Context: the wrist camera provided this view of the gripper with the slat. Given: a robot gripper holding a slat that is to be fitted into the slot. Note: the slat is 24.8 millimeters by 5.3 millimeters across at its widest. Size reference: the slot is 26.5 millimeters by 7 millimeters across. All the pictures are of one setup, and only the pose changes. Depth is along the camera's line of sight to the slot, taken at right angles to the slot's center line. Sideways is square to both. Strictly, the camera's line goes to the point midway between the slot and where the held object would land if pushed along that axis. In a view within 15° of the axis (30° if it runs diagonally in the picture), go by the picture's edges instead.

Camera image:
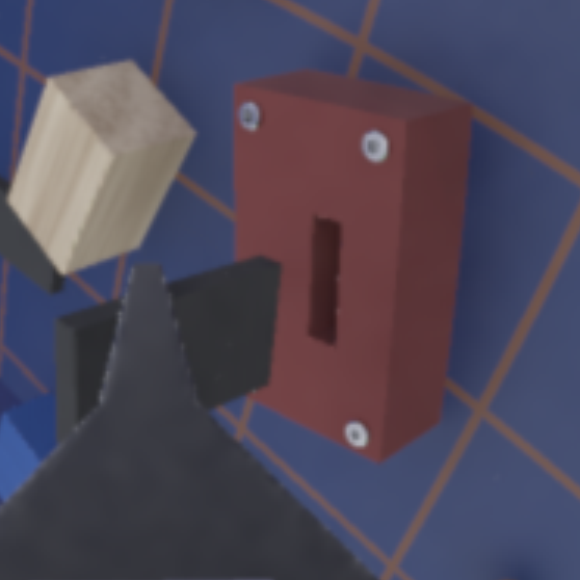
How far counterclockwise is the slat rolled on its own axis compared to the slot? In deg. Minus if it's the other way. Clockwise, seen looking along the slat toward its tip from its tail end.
-2.5

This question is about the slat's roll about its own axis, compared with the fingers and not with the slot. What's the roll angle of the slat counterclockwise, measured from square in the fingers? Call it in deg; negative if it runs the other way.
0.0

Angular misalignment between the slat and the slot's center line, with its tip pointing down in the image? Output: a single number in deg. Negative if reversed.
+3.4

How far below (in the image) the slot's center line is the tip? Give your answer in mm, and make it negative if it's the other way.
+2

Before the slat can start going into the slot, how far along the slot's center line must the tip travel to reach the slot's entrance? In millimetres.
17 mm

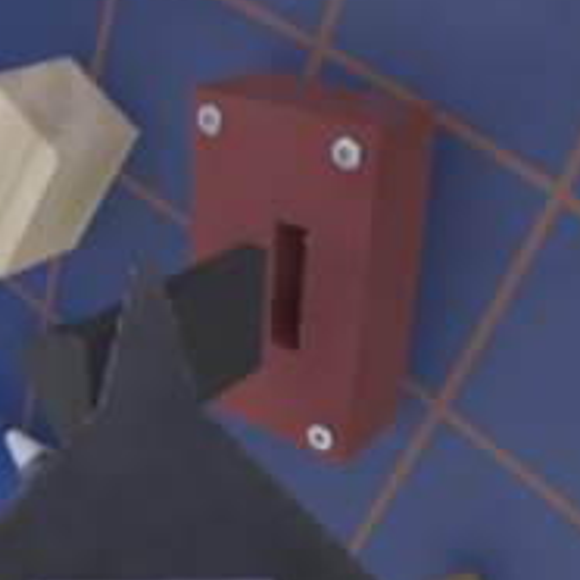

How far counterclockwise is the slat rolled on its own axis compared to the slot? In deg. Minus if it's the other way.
0.0

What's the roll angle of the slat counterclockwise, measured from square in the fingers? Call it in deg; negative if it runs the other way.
0.0

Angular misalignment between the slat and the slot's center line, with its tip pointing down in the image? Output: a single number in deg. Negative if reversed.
0.0

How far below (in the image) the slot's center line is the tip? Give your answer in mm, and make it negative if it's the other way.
0

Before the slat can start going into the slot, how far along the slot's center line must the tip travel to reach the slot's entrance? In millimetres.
11 mm

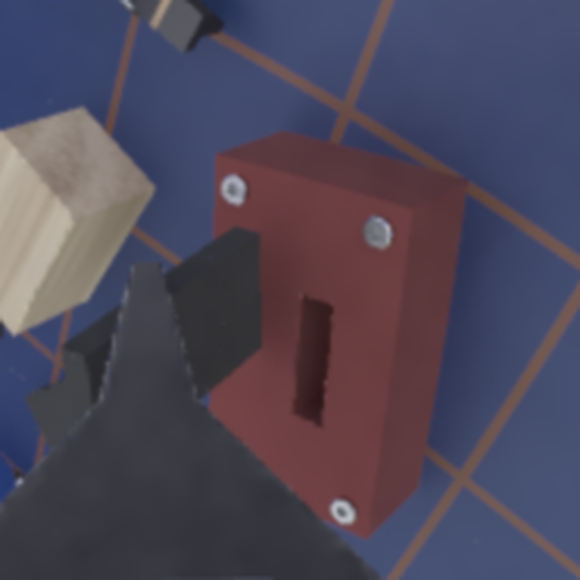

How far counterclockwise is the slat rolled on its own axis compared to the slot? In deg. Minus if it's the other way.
0.0

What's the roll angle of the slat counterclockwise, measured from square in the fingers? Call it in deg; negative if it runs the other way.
+0.1

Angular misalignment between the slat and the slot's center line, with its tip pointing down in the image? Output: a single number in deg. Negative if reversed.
-6.3

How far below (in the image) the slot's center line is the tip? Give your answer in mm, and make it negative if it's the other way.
-18

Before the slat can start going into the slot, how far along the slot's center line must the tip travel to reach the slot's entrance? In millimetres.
5 mm

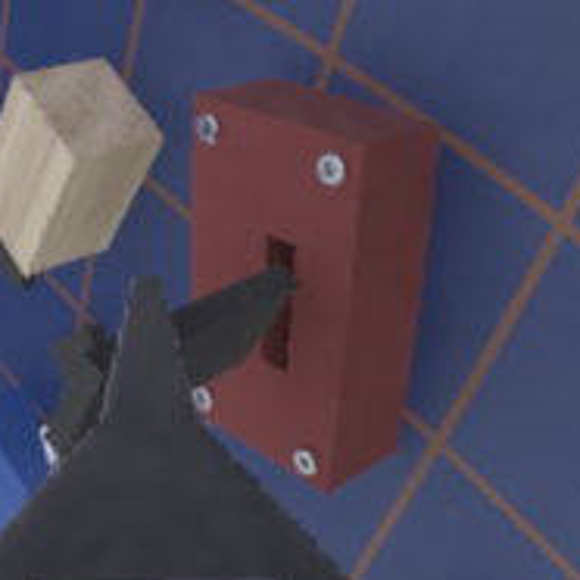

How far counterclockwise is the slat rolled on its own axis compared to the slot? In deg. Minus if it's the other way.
-30.2

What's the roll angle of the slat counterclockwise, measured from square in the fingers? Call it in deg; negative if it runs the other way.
-30.2

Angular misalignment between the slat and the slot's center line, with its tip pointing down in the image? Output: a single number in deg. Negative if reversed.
-2.7

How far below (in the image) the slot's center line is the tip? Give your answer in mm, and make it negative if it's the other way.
+1

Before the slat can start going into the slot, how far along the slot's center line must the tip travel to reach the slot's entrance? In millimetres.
4 mm

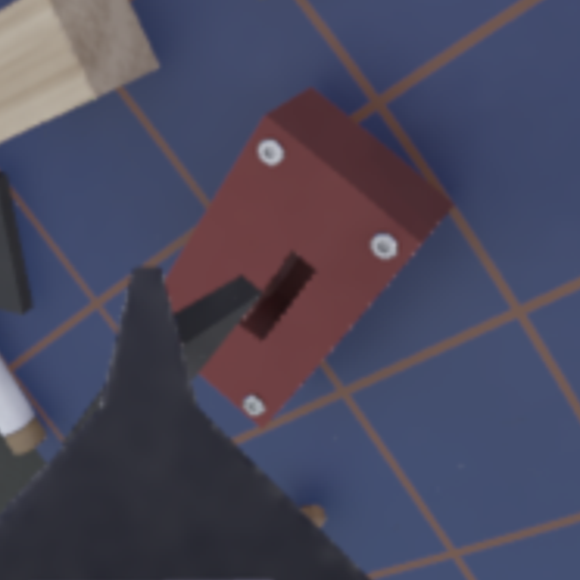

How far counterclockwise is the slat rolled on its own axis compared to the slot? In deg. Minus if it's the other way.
0.0

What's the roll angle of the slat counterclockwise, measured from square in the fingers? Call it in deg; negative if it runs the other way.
-31.0

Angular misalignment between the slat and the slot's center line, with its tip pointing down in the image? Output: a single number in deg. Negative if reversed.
+3.1

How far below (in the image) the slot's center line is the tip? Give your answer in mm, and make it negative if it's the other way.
-4

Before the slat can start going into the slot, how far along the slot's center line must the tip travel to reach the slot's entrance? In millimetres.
32 mm
